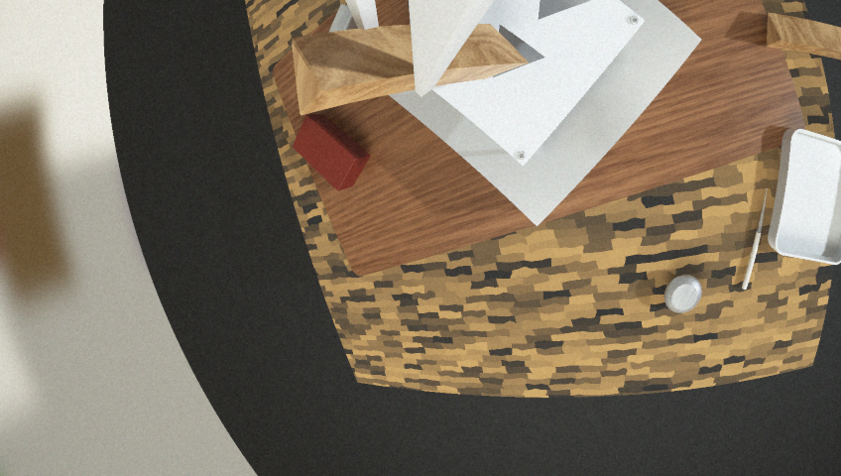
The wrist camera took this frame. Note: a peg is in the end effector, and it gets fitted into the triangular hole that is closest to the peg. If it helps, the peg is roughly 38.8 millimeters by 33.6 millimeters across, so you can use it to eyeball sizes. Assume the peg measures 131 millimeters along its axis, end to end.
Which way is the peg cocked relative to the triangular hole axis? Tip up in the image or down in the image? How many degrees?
11° up
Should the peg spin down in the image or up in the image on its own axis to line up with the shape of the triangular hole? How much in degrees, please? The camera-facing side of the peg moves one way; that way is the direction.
7° up
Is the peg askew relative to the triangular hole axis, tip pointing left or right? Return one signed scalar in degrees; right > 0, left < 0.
27
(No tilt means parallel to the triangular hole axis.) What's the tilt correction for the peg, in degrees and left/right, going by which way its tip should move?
27° left
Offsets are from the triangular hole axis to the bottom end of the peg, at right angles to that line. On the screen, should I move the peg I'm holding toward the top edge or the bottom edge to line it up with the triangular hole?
top
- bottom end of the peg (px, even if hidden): [501, 54]
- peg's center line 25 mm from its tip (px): [474, 56]
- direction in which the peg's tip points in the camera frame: [0.80, -0.37, 0.46]
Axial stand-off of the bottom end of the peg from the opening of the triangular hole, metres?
Unclear at this size: roughly 0.0080 to 0.0360 m. A closer look would help.
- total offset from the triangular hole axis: 0.0071 m
